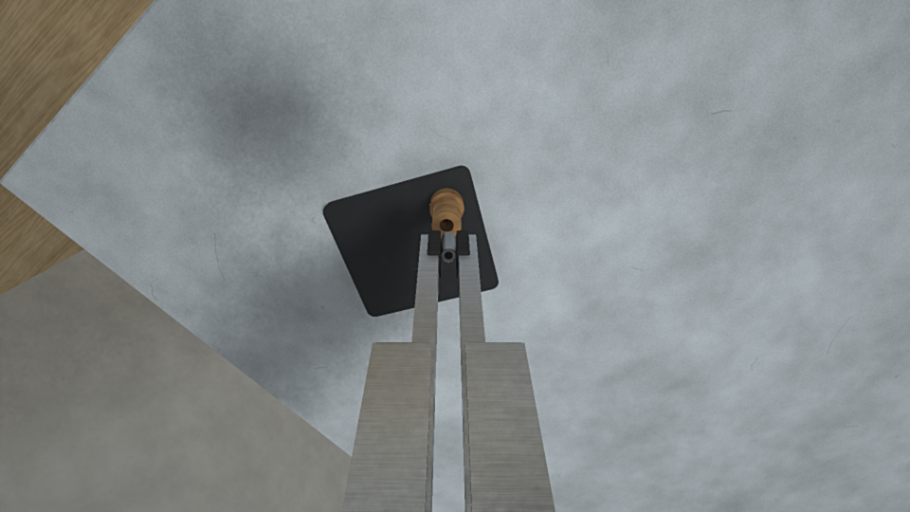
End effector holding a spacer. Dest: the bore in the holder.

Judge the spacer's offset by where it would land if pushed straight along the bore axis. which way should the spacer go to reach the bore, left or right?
left
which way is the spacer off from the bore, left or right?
right
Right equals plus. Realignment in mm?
-1 mm
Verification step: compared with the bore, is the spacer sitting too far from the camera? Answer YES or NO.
NO
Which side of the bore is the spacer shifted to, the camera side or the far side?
The camera side, 1 mm.
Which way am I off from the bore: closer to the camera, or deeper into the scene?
Closer to the camera.
